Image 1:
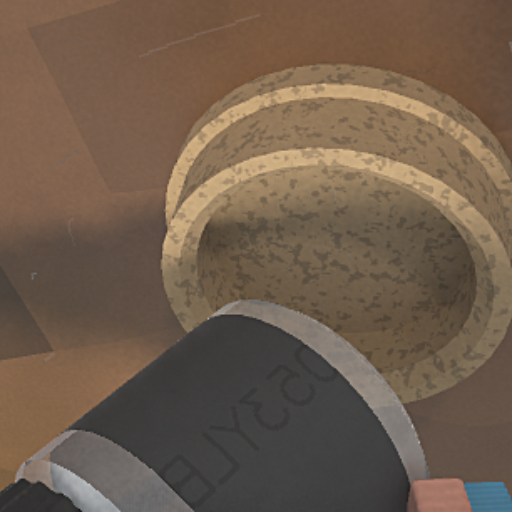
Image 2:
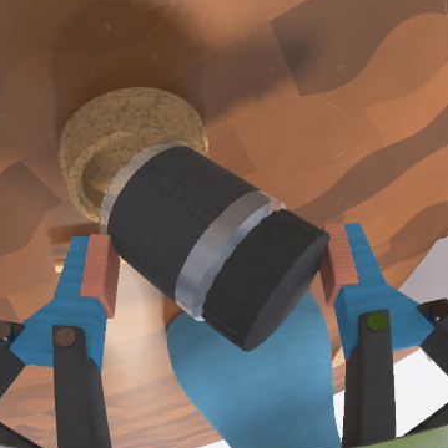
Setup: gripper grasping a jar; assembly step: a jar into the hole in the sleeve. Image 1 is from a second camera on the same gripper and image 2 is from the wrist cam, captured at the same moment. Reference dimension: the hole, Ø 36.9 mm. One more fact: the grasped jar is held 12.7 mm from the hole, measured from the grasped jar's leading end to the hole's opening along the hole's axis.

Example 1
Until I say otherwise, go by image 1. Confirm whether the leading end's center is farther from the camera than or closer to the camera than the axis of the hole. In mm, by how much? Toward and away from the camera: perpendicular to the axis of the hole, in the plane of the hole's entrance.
farther, 9.5 mm

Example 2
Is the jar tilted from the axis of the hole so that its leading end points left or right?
right

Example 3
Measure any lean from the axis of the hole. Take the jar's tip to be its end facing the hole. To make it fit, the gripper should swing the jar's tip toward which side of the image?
Left

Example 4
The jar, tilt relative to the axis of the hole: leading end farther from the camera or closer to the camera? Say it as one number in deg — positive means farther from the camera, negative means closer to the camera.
0
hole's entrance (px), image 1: (330, 289)
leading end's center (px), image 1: (316, 413)
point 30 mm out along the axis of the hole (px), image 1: (308, 483)
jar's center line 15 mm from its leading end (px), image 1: (239, 488)
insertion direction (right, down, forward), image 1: [0.22, -0.54, 0.81]
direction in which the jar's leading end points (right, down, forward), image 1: [0.71, -0.41, 0.58]
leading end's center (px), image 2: (144, 193)
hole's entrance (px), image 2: (141, 183)
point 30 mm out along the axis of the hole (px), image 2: (161, 262)
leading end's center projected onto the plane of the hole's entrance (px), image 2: (137, 162)
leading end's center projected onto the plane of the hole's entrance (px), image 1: (325, 340)

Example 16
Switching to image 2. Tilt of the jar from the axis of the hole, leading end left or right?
left

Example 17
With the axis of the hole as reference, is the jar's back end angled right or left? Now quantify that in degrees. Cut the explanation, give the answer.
right, 32 degrees
